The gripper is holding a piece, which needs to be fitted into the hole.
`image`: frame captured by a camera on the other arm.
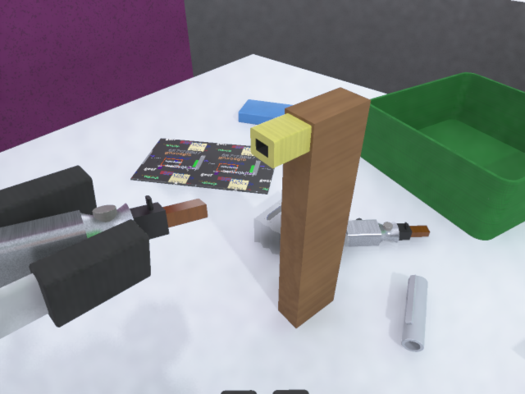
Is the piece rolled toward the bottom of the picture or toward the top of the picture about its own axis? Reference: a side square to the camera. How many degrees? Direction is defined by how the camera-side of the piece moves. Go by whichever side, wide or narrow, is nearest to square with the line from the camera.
21° down

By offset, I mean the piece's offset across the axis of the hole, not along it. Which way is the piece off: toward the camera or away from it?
Away from the camera, 2 mm.

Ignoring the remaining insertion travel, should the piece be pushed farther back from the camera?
No.

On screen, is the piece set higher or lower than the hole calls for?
lower

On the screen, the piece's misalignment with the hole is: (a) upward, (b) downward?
(b) downward

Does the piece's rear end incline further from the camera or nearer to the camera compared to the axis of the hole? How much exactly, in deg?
3° further

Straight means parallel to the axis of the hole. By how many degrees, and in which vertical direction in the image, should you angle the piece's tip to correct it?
11° up

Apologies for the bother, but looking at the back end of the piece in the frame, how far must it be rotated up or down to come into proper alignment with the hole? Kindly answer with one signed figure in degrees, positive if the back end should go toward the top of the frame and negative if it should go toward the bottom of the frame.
-11°

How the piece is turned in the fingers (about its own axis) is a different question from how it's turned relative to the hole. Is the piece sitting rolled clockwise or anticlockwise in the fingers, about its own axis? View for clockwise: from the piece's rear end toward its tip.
anticlockwise

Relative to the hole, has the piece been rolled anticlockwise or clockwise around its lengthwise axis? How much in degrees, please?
18° anticlockwise

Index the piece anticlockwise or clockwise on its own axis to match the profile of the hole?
clockwise

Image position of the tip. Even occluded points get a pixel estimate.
(203,207)

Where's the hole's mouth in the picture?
(261,148)

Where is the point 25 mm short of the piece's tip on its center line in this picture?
(129,226)

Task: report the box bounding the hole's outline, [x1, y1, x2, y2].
[255, 137, 268, 158]

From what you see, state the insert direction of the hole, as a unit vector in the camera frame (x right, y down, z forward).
[0.79, -0.40, 0.47]

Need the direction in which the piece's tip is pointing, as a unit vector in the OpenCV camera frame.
[0.87, -0.23, 0.43]

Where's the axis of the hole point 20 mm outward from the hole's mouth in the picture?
(217,167)

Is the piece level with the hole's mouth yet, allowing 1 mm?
no

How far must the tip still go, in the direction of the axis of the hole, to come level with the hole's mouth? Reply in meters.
0.030 m

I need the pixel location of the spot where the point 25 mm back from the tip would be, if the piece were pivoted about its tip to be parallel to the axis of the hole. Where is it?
(135,240)

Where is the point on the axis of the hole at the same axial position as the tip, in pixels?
(191,178)

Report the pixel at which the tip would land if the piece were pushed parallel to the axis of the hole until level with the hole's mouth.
(271,174)
